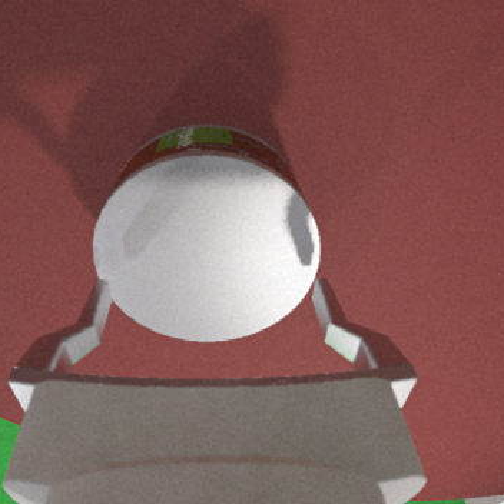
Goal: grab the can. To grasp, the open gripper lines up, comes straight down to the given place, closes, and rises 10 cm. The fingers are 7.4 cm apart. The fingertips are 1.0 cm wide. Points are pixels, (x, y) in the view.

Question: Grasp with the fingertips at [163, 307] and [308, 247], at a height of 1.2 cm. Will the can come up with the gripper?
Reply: No.
